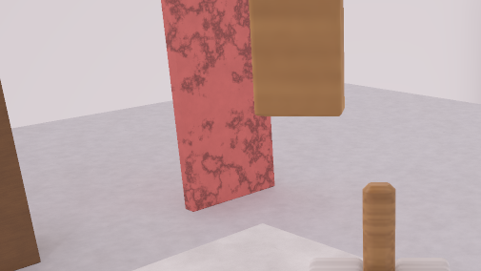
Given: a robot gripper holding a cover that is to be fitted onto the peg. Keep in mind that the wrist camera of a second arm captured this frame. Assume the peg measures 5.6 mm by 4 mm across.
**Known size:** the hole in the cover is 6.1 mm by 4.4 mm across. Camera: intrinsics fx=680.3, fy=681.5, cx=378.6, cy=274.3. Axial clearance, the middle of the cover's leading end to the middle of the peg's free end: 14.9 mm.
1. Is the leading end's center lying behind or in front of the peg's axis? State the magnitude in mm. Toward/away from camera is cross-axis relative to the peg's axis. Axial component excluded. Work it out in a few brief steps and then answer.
Leading end at (301, 112), peg at (379, 183)
Gap along the axis ≈ 14.9 mm
Pushed straight on, it lands at (306, 215)
Its miss has a component of 29.8 px toward the viewer
Scale that way ≈ 2.08 px/mm
Offset = 29.8 / 2.08 = 14.3 mm
Answer: in front, 14.3 mm
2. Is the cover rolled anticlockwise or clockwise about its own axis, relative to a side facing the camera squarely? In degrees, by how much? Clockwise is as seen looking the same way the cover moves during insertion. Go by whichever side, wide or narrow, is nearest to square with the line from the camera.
clockwise, 6°
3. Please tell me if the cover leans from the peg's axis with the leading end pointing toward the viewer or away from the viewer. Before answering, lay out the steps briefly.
If it were straight, the cover would be seen about 78° from end-on
It's seen about 84° from end-on
Its tail end leans 84 - 78 = 6° away from the viewer, so its leading end points toward the viewer
Answer: toward
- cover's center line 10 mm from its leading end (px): (299, 35)
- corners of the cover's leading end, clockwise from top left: (253, 116), (265, 109), (344, 109), (341, 116)
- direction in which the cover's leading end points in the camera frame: [-0.01, 0.95, 0.33]
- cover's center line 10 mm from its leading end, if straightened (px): (297, 35)
